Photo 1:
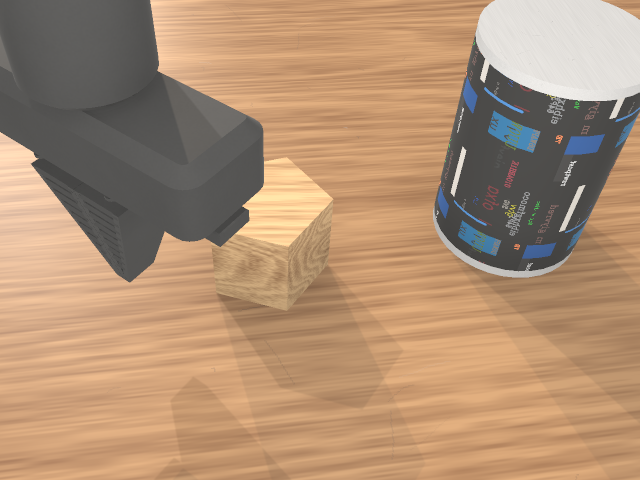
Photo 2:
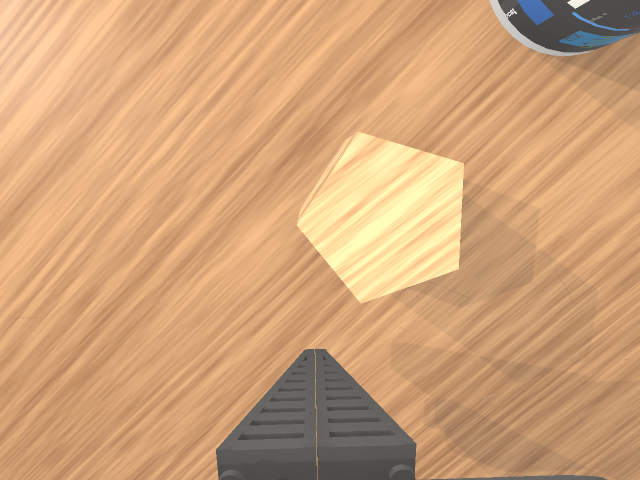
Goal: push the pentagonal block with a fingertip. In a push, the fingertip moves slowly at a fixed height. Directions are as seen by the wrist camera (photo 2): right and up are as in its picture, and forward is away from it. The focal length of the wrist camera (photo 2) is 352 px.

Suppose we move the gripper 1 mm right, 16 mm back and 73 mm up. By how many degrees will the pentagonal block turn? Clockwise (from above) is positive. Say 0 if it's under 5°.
34
